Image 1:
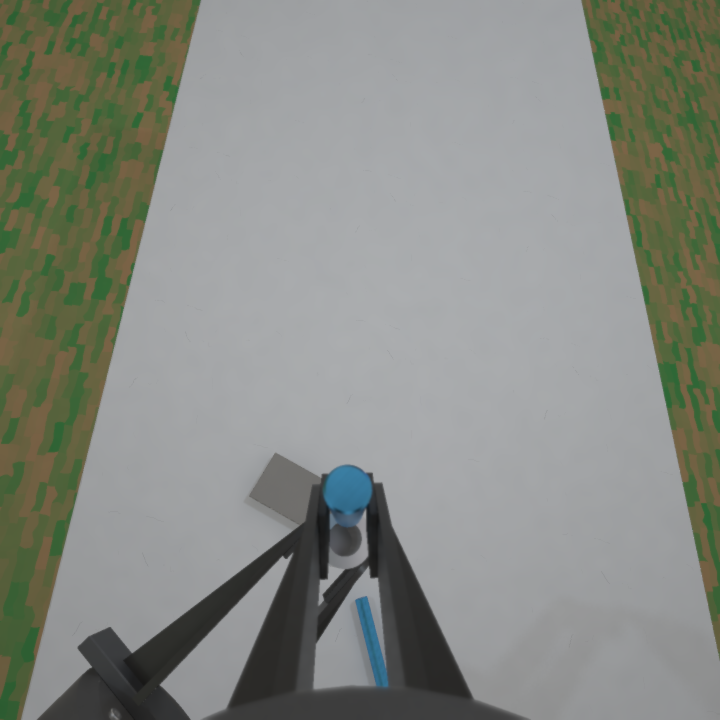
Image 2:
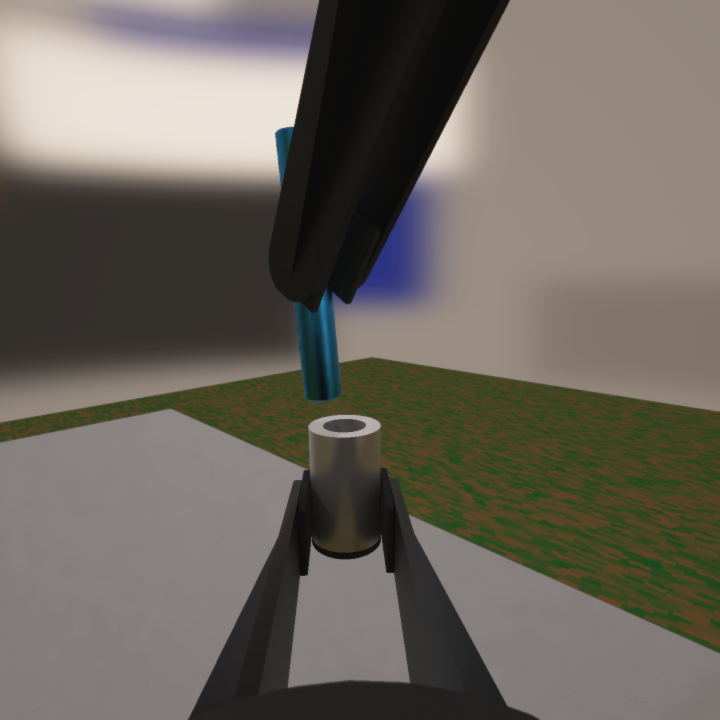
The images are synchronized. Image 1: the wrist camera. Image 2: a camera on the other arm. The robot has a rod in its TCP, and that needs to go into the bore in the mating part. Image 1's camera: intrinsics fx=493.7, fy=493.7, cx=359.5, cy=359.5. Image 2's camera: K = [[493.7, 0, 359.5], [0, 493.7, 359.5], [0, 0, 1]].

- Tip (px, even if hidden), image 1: (347, 511)
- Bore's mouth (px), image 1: (345, 538)
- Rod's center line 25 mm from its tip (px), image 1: (347, 506)
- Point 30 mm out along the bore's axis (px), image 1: (354, 535)
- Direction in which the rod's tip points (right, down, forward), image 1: [-0.02, 0.36, 0.93]
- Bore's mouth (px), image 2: (344, 425)
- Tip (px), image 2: (323, 395)
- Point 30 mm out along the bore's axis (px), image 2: (342, 328)
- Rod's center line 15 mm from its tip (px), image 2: (318, 350)
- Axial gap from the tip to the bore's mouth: 7.7 mm
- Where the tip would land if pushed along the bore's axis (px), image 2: (323, 418)
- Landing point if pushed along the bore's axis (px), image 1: (345, 512)

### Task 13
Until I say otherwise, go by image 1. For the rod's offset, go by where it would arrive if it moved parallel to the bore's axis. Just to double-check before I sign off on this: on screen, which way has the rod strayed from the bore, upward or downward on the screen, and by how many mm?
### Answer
Upward, 9.8 mm

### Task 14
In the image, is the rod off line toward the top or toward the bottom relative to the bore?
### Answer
Toward the top

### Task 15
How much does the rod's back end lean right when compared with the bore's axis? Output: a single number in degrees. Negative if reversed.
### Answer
-6

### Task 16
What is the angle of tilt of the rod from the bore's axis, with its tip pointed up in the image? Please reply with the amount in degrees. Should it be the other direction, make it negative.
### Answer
1

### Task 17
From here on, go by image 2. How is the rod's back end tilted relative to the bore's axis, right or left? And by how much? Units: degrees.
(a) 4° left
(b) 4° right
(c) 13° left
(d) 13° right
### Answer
a

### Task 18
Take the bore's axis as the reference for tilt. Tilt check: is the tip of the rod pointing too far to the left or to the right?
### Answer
right

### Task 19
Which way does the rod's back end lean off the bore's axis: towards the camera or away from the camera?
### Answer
Towards

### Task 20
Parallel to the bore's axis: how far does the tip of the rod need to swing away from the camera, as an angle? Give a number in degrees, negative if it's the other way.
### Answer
-5
